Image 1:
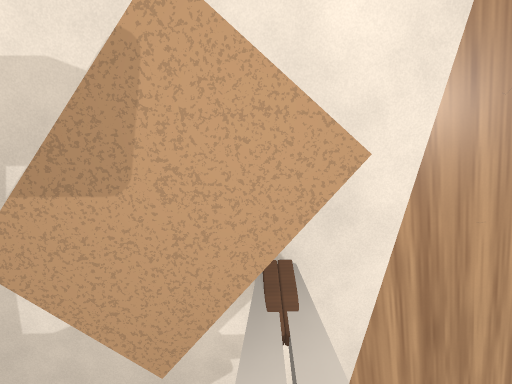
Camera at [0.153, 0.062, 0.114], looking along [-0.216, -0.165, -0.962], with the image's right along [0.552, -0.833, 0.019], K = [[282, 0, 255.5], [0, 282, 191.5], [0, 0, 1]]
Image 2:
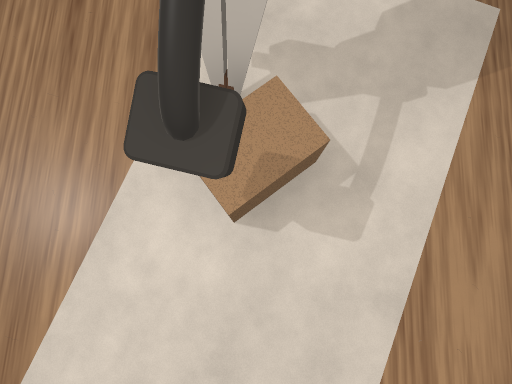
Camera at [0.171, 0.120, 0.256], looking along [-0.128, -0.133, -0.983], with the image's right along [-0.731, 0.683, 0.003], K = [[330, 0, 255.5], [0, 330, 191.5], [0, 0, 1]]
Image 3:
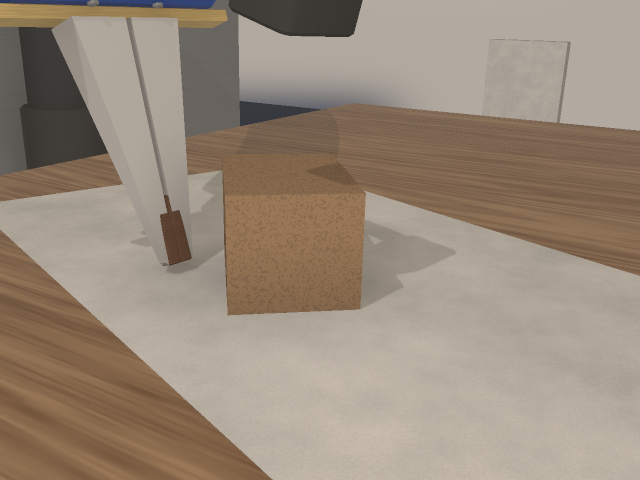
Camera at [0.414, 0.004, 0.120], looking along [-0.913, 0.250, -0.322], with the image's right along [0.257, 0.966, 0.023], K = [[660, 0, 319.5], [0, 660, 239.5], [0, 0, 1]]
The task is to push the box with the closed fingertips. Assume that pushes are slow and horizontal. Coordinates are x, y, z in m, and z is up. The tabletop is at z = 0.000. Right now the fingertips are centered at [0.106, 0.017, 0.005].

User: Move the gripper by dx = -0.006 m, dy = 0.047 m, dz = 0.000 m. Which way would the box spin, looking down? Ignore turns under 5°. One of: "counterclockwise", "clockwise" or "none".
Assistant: clockwise
